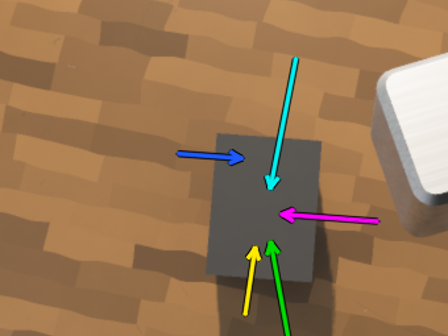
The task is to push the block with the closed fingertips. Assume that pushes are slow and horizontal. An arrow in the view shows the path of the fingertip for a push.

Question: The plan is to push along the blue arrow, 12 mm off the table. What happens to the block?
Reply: It slides, and turns clockwise by about 25° (seen from above).

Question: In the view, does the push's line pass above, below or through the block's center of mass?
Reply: Above it

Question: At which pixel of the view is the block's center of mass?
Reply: (265, 211)

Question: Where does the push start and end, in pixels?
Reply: From (178, 153) to (241, 158)
